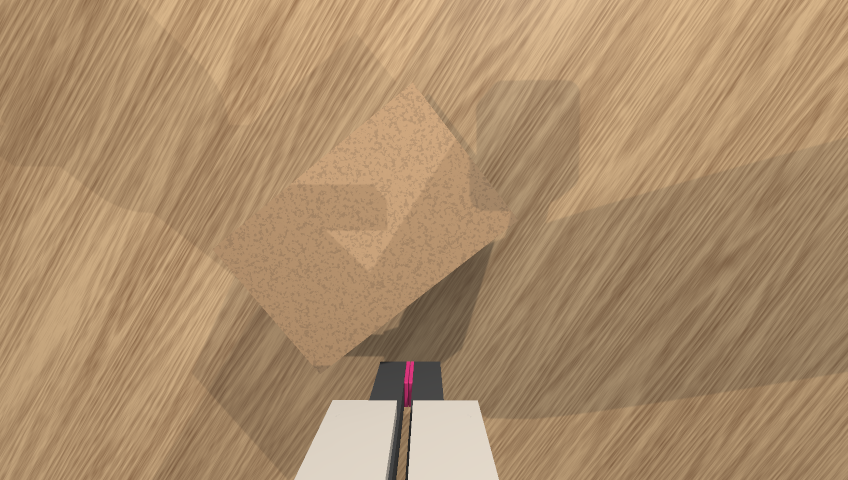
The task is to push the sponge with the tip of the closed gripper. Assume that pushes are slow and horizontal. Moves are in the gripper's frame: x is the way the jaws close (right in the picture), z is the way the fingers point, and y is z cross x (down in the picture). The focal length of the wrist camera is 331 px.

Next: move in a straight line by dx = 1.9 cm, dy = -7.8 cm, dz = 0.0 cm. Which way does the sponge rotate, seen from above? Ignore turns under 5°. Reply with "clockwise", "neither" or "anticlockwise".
anticlockwise

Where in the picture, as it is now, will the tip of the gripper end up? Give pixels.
(452, 200)

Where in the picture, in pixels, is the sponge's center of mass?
(370, 232)
